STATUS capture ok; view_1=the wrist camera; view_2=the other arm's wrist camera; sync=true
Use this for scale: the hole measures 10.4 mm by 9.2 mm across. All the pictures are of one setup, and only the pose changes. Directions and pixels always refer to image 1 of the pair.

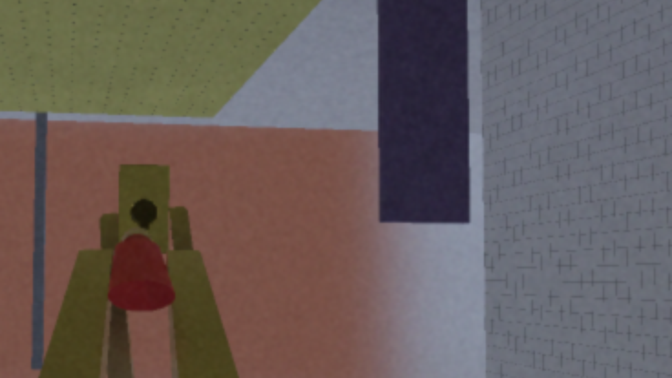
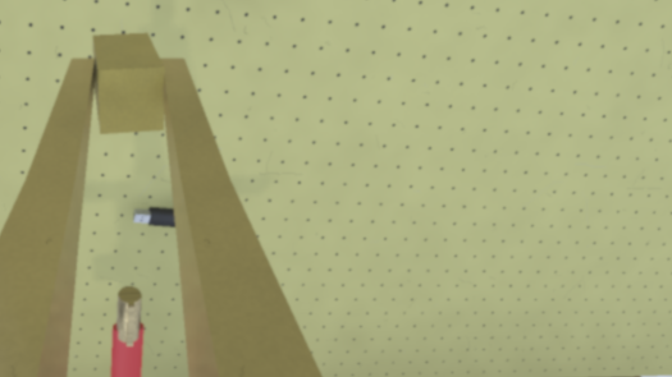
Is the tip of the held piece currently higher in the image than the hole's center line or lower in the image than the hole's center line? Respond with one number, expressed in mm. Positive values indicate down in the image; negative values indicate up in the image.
4.9

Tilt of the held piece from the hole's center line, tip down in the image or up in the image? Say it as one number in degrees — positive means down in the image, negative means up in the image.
-2

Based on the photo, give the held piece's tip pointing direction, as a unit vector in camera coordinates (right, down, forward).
[-0.03, -0.11, 0.99]

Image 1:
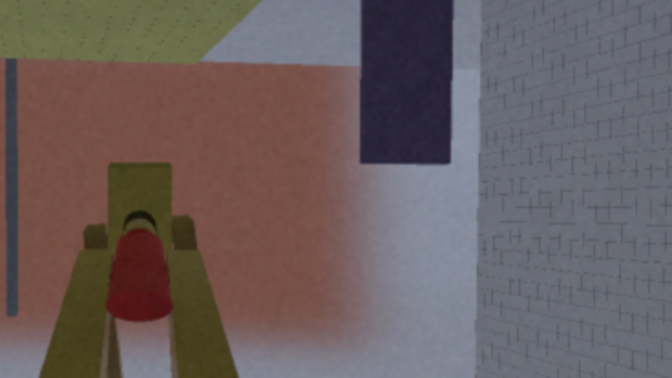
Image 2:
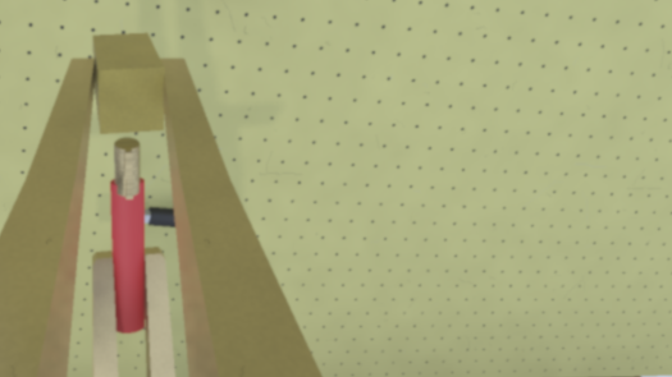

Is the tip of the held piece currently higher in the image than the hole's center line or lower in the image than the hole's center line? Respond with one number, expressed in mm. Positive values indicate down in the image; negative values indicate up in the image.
0.0

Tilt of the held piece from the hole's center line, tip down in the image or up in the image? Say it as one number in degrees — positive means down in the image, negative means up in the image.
0

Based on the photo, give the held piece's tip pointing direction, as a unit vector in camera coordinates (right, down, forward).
[-0.01, -0.17, 0.99]

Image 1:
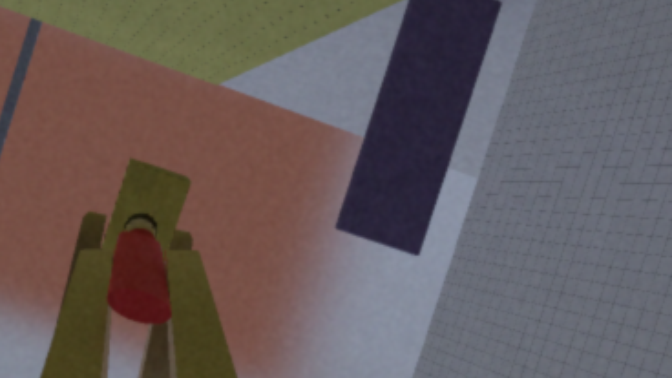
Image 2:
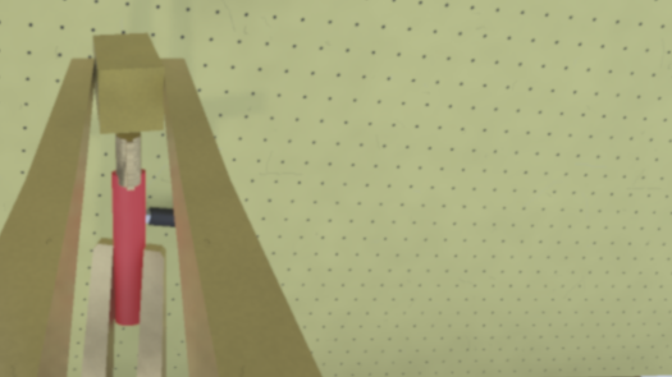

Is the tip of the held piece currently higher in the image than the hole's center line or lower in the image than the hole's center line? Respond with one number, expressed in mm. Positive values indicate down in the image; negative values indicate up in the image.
-0.3

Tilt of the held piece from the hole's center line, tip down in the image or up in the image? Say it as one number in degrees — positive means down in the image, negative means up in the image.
0

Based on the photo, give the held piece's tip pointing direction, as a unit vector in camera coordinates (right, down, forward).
[-0.01, -0.17, 0.99]

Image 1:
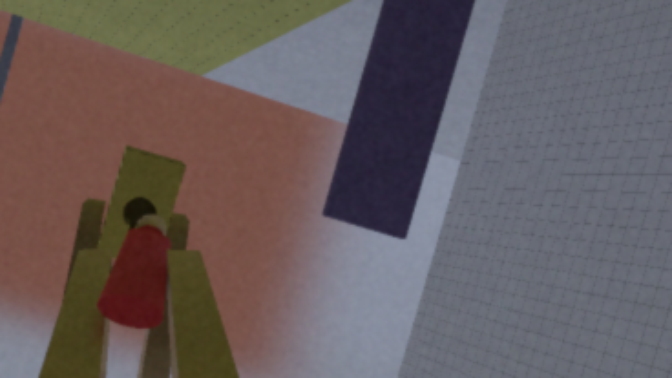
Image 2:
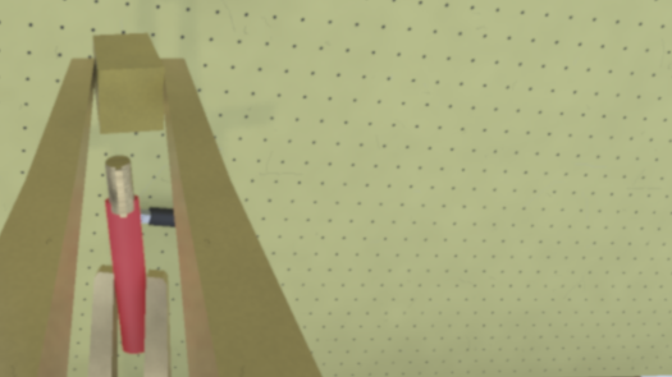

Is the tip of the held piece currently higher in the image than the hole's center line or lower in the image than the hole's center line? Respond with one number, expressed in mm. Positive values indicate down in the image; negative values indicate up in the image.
1.7

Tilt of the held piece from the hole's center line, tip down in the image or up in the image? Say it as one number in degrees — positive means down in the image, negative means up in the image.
-1

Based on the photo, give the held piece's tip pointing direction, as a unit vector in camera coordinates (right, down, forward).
[0.05, -0.19, 0.98]

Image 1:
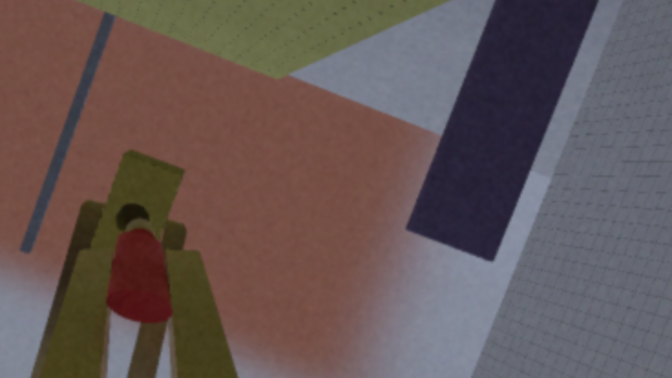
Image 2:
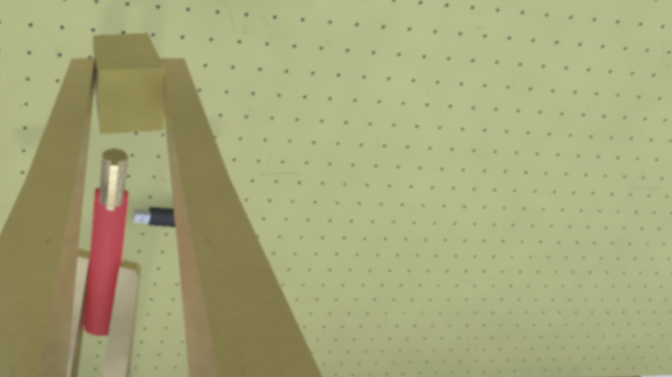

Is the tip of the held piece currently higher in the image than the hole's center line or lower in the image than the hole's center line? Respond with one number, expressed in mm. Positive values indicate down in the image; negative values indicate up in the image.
1.3

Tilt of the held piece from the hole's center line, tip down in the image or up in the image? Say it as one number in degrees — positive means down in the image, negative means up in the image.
1

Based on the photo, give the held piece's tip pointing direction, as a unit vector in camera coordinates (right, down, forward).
[-0.01, -0.17, 0.99]

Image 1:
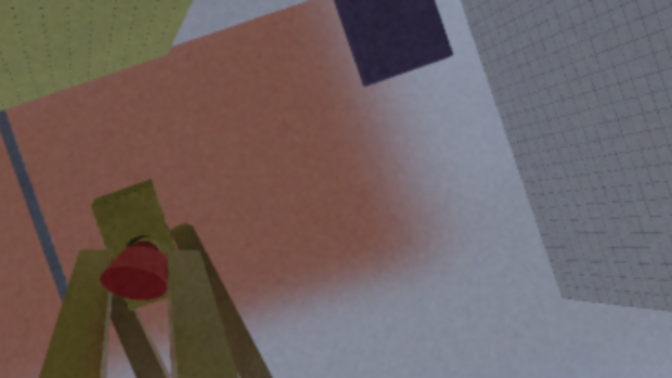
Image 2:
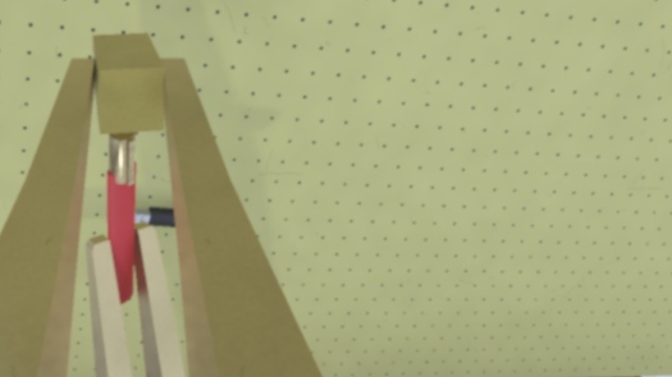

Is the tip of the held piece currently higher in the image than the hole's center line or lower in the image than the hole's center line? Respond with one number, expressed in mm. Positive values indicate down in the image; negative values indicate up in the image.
-1.4

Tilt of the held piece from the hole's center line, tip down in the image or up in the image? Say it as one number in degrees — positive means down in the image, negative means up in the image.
7

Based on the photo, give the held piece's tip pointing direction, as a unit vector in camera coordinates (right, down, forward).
[0.02, -0.05, 1.00]
